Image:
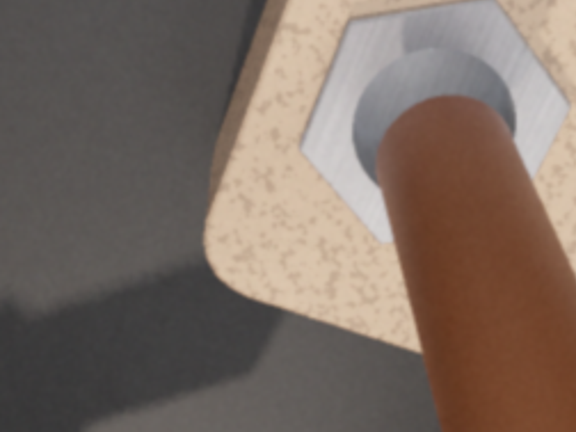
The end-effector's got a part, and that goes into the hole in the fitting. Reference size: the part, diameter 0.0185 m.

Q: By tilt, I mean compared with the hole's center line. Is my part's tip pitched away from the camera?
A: No.
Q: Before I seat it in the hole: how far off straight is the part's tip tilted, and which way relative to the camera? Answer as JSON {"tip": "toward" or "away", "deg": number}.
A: {"tip": "toward", "deg": 3}
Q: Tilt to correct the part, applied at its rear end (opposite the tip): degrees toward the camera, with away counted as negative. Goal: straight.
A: 3°
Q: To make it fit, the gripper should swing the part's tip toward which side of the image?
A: Right
